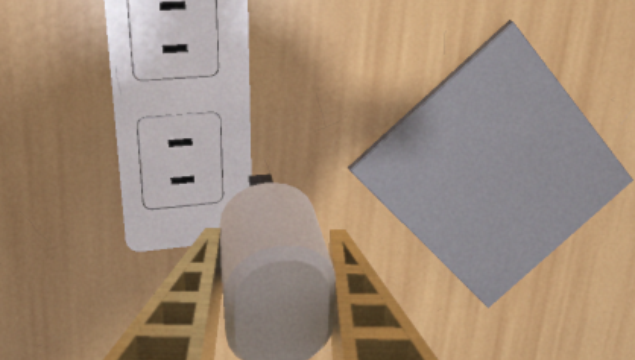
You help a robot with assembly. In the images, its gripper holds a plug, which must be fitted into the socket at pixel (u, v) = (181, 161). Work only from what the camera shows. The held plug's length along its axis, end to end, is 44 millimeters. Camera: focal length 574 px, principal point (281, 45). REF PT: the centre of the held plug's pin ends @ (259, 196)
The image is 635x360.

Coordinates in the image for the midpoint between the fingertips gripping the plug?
(275, 257)
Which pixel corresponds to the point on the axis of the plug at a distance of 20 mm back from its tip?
(268, 242)
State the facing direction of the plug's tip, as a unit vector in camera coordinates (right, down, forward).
[-0.14, -0.32, 0.94]
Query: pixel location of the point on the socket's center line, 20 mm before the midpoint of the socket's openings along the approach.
(182, 194)
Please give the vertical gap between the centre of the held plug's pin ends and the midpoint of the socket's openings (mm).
22
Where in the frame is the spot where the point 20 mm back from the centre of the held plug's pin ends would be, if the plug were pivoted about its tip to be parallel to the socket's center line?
(272, 238)
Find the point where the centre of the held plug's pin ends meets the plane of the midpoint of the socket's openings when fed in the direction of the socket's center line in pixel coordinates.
(249, 160)
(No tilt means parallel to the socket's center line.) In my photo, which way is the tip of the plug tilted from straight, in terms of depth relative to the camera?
Toward the camera
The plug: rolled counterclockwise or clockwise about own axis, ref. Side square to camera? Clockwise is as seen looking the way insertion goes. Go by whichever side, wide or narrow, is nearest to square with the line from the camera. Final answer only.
Clockwise
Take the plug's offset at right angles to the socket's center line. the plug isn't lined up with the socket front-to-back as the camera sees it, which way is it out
back, away from the camera
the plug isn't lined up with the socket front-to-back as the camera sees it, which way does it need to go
forward, toward the camera
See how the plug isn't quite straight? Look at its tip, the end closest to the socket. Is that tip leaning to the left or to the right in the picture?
Right
